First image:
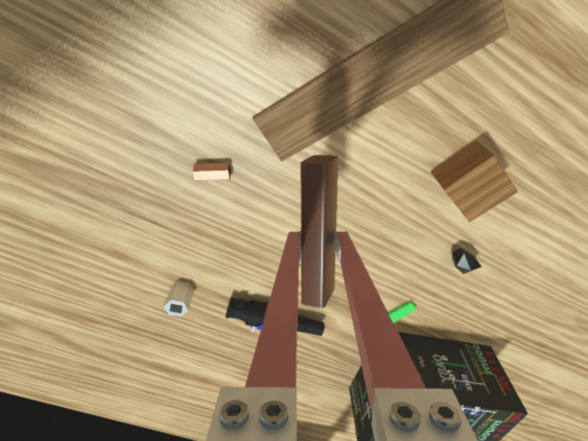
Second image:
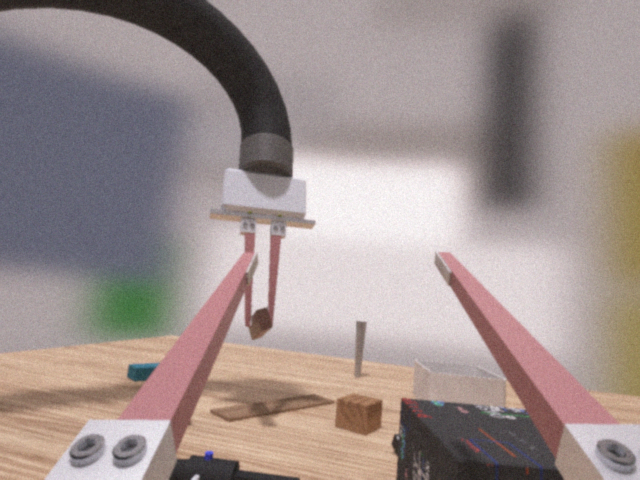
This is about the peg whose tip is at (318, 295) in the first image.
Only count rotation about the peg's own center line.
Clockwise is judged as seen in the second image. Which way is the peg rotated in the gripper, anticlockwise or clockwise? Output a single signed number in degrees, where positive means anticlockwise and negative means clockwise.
19
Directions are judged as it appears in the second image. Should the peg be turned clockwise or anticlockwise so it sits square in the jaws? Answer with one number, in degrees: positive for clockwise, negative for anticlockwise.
19
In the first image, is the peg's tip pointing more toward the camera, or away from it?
Away
